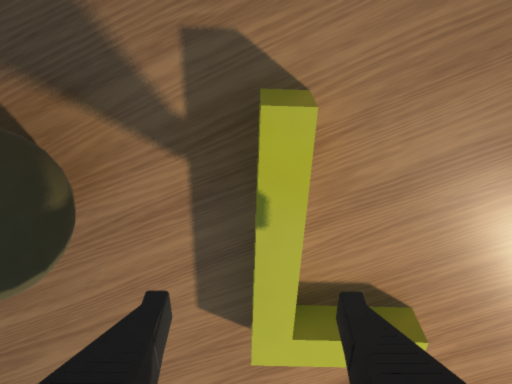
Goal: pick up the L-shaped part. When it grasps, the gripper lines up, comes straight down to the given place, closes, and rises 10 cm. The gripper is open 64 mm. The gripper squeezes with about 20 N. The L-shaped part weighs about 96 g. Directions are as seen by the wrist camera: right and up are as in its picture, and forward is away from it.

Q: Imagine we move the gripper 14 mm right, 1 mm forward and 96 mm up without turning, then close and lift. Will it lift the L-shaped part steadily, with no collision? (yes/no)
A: no
